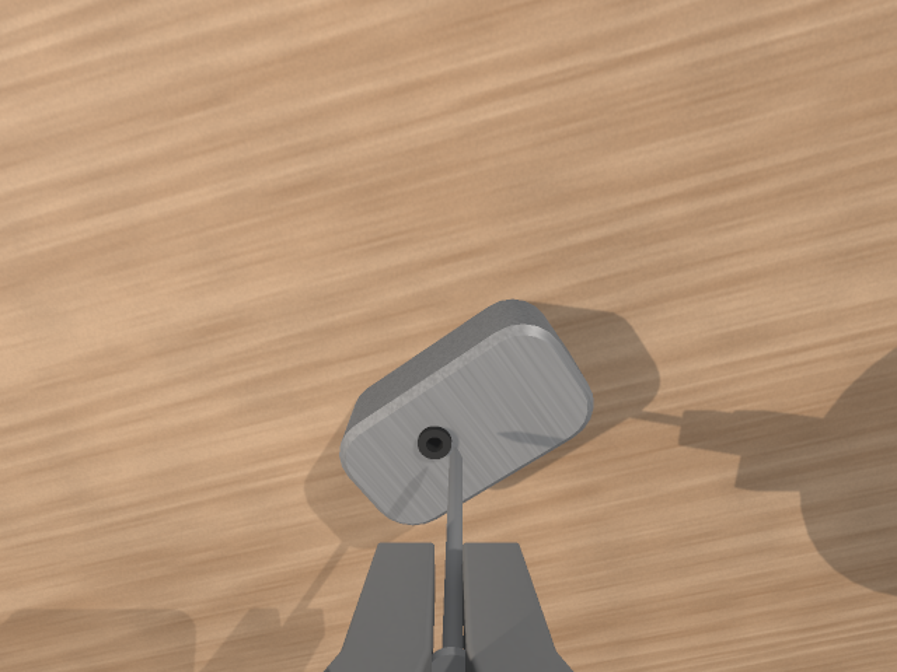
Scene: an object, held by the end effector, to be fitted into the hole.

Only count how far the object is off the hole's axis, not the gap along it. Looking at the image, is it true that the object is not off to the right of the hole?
No

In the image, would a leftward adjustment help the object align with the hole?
Yes

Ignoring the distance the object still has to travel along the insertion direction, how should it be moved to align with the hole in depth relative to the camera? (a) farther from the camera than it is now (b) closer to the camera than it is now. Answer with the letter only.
a

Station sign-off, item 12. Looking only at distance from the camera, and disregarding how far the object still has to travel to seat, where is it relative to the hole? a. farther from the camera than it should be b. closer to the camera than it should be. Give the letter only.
b
